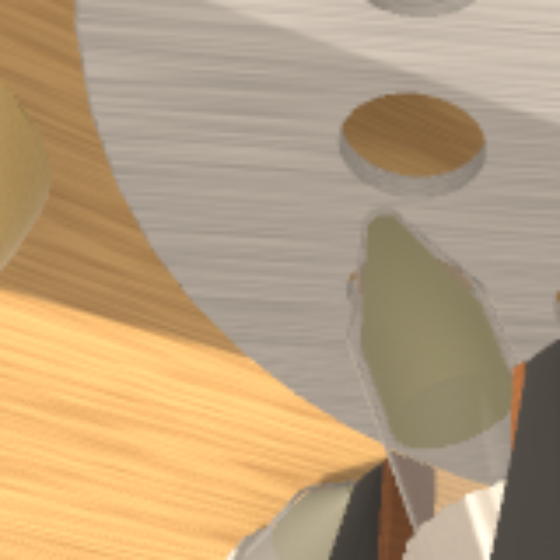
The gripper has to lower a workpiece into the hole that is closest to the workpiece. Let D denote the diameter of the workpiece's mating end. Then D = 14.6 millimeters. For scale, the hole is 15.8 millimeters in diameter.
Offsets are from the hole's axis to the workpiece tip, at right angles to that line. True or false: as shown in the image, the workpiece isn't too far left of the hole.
False
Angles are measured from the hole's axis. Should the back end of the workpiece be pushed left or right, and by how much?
Left, 21°
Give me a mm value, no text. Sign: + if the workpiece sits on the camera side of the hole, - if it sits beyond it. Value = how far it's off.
2.0
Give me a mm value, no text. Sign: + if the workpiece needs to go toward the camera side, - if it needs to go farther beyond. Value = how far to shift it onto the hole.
-2.0
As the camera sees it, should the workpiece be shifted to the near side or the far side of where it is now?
the far side
